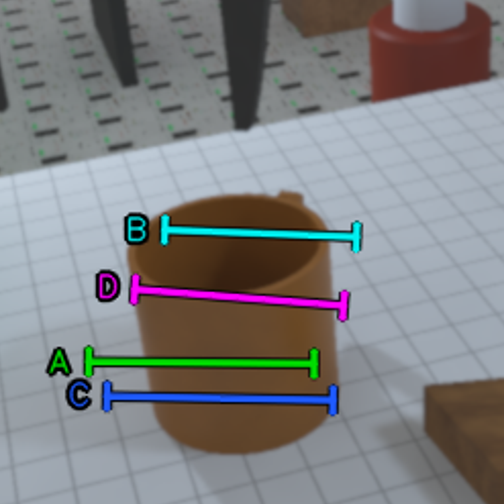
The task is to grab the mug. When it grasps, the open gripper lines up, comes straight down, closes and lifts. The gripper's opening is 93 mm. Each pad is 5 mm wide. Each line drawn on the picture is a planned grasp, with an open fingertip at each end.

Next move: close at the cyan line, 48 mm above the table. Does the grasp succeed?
Yes
